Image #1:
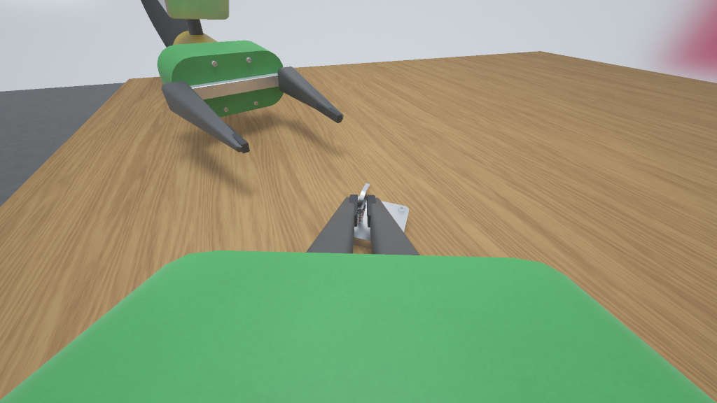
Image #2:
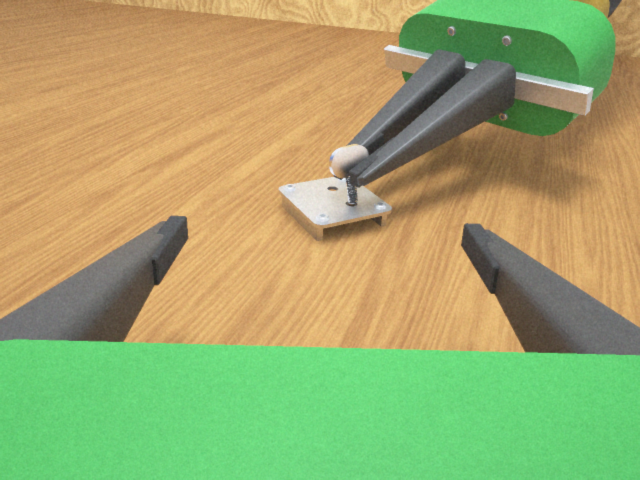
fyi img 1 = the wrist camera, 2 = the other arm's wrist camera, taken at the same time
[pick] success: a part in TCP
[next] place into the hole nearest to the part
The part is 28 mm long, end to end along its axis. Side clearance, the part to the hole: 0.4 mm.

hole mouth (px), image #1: (358, 220)
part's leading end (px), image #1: (358, 220)
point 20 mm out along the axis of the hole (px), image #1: (359, 198)
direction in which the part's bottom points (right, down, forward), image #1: [-0.17, 0.80, 0.57]
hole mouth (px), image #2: (351, 203)
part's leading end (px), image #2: (353, 202)
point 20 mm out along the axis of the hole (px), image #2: (354, 165)
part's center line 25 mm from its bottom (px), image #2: (348, 153)
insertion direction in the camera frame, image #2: [-0.04, 0.87, 0.50]
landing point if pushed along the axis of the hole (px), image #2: (353, 203)
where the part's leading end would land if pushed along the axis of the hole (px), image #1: (358, 221)
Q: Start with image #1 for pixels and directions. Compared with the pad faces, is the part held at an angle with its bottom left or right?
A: left
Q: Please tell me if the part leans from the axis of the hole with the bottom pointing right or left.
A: left
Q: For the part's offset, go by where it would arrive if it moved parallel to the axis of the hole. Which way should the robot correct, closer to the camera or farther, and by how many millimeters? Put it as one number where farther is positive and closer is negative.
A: +1 mm
